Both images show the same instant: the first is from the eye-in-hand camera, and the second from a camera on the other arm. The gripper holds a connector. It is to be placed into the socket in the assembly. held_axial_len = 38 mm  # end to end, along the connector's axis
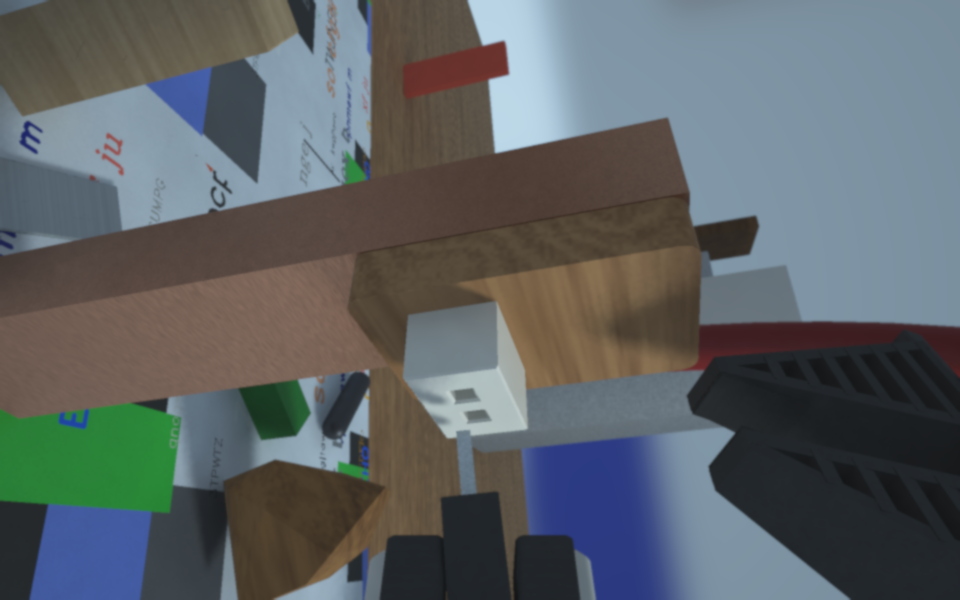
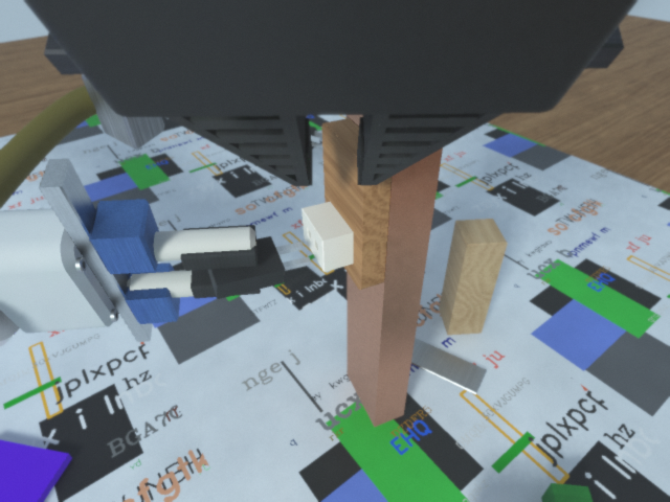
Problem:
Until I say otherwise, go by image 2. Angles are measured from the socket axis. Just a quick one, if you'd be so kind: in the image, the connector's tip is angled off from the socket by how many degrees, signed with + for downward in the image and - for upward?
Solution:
+3°
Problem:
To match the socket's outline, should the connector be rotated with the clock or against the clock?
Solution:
against
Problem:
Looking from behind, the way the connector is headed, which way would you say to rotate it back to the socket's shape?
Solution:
Counterclockwise.
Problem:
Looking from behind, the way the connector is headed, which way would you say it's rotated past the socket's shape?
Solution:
Clockwise.
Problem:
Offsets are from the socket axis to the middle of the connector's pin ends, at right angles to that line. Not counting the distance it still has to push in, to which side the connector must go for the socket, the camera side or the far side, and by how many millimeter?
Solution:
To the far side, 1.9 mm.
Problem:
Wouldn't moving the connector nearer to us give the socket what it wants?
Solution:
No
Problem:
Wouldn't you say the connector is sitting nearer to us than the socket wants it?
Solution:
Yes
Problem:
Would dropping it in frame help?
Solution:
No
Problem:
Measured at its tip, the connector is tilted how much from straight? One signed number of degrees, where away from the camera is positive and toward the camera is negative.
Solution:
+5°
